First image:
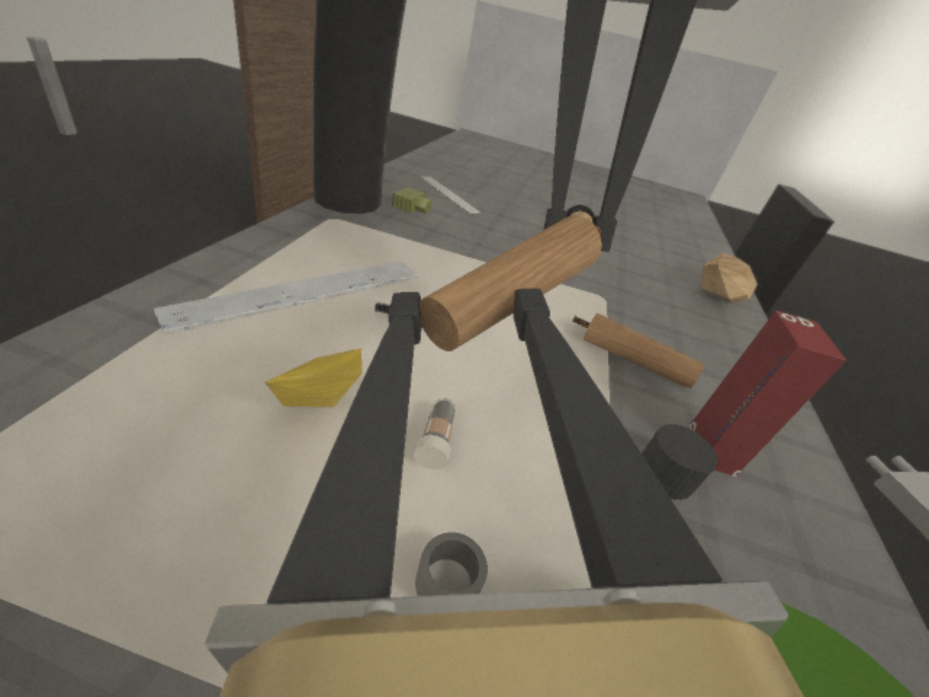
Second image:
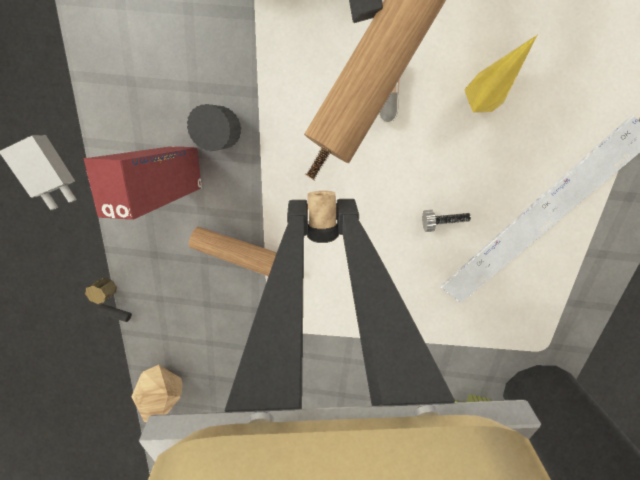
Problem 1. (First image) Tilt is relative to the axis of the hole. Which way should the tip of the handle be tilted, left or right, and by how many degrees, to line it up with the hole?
Left, 34.2 degrees
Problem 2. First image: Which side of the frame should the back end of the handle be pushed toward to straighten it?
Right
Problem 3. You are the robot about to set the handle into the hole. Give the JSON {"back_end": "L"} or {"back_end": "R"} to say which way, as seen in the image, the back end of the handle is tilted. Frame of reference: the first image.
{"back_end": "L"}
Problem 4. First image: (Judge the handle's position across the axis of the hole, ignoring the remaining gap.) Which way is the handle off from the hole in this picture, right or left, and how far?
Right, 7 mm
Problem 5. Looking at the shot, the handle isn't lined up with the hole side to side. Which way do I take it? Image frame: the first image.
Left
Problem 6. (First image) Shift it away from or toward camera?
Away
